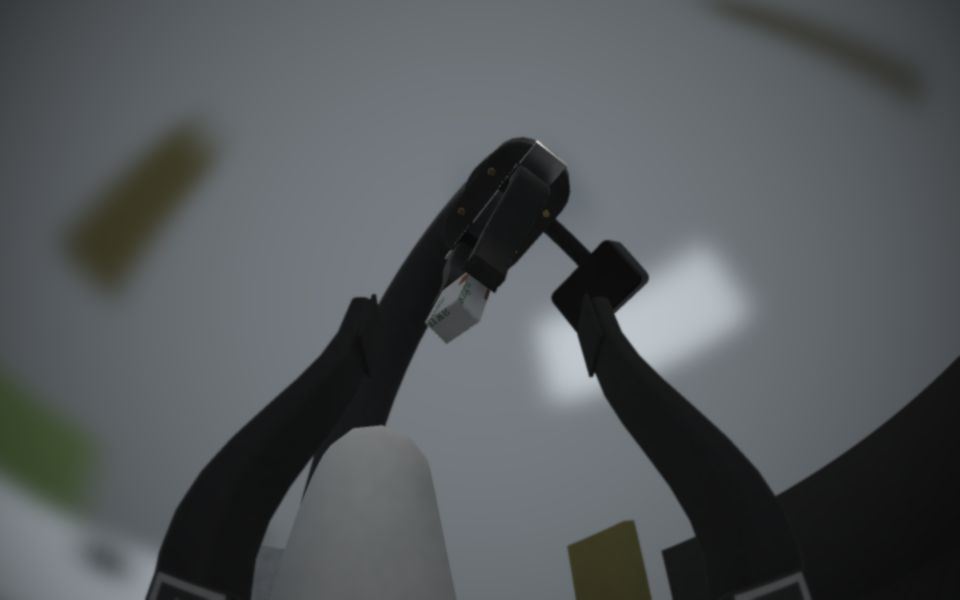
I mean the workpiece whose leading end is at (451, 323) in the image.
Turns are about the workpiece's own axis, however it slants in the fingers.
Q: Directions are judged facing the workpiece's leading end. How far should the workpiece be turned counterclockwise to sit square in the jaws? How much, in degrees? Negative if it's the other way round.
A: 12

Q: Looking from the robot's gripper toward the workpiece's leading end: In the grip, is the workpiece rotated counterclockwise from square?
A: yes

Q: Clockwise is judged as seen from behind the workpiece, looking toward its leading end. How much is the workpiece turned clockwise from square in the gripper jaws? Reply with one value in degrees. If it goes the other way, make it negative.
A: -12

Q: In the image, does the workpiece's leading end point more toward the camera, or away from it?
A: toward
